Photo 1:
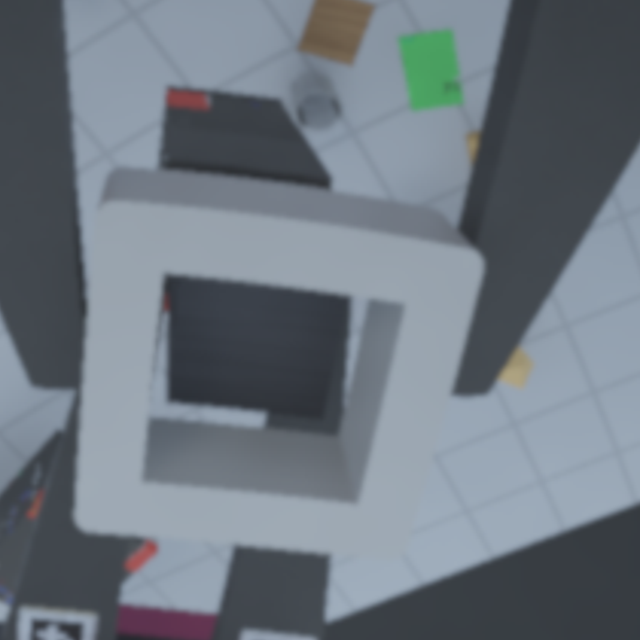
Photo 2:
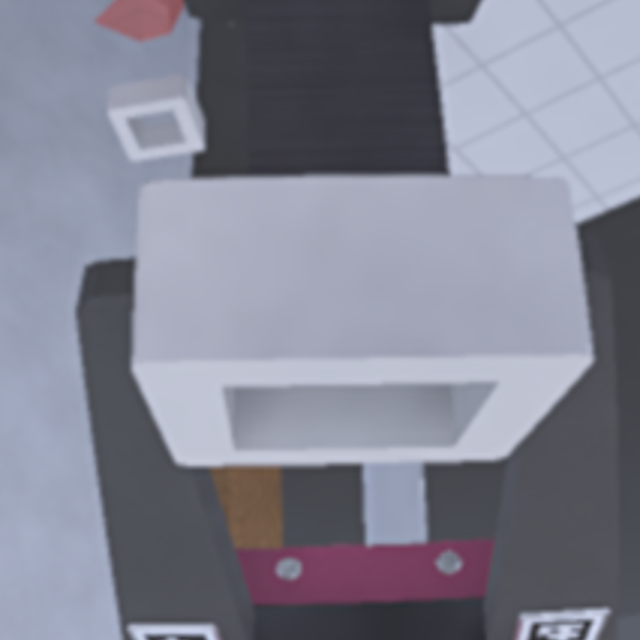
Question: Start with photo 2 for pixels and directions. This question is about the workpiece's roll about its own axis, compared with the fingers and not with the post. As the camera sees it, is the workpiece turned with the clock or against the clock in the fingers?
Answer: with
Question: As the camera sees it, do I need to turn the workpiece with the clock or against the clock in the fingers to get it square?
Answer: against
